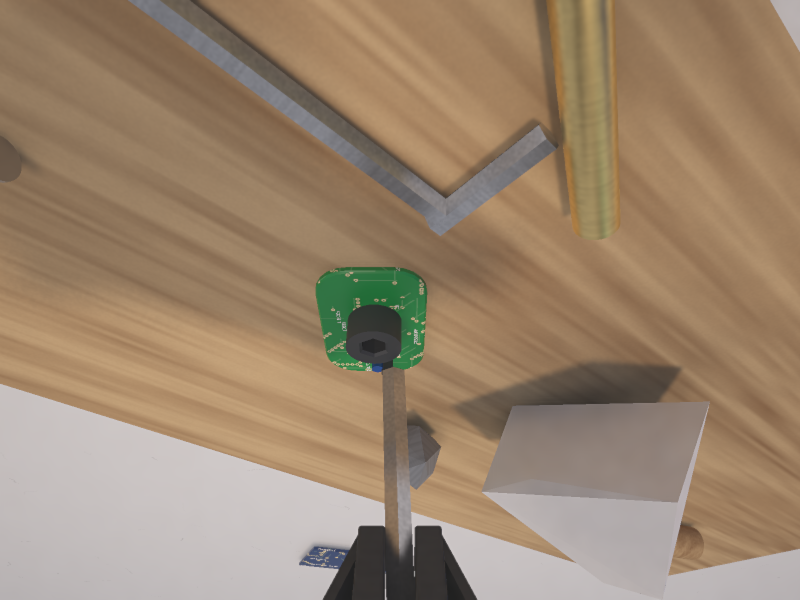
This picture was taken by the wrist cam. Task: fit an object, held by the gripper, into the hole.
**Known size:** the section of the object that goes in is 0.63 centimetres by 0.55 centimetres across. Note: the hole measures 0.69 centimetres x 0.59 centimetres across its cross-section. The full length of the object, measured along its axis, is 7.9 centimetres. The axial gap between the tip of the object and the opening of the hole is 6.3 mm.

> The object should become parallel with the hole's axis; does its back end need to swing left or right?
Left
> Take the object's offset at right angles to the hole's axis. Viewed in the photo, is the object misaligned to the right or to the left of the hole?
Right
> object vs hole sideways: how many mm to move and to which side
5 mm, left
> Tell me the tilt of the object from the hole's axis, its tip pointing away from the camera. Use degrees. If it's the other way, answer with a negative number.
-0.7
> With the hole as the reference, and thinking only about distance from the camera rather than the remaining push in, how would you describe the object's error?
Further from the camera than the target
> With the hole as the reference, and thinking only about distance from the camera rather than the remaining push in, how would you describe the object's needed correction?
Closer to the camera
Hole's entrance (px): [373, 348]
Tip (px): [393, 372]
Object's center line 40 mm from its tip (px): [398, 540]
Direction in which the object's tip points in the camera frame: [-0.04, -0.77, 0.63]
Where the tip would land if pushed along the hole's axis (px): [393, 351]
